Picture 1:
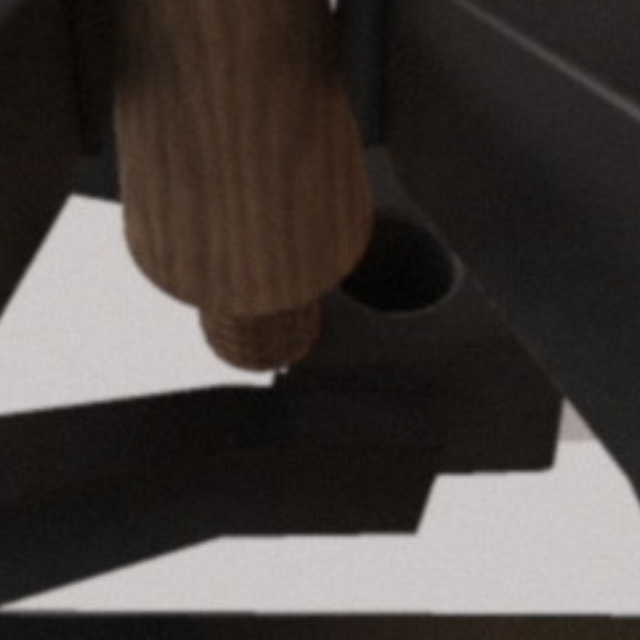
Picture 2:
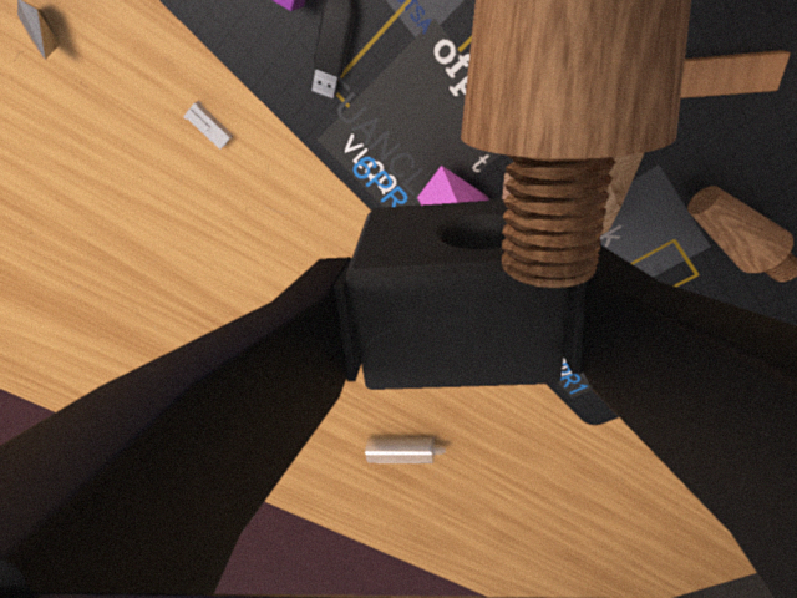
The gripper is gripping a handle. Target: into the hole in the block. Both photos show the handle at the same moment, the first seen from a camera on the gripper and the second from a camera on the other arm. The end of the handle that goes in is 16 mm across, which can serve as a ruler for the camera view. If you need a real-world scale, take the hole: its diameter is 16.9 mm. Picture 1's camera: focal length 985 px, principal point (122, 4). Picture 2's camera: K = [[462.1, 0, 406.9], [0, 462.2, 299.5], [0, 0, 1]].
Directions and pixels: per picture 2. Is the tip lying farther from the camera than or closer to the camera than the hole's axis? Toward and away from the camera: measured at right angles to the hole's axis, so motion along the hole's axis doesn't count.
Closer
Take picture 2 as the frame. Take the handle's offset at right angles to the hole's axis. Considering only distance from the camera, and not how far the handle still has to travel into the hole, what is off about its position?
It is too close to the camera
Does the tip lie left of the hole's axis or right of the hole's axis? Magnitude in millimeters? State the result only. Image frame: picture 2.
12.3 mm right
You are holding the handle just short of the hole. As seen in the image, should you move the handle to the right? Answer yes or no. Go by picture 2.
No
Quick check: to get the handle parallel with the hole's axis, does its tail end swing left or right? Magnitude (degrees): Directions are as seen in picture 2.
1.8° left
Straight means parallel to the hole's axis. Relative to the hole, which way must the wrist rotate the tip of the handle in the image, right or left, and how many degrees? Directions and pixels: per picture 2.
Right, 1.8 degrees
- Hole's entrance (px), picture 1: (392, 258)
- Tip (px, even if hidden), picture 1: (259, 323)
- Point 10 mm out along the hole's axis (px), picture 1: (392, 208)
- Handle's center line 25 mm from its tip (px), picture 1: (242, 193)
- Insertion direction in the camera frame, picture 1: [0.16, 0.82, 0.55]
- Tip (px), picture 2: (547, 266)
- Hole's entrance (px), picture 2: (481, 230)
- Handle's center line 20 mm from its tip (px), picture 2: (560, 146)
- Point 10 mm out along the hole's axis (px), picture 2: (480, 182)
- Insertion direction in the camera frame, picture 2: [0.09, 0.86, 0.51]
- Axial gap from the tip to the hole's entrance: 0.4 mm
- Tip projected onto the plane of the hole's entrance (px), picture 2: (547, 268)
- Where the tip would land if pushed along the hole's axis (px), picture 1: (260, 324)
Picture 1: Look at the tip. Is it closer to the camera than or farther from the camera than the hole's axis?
Closer
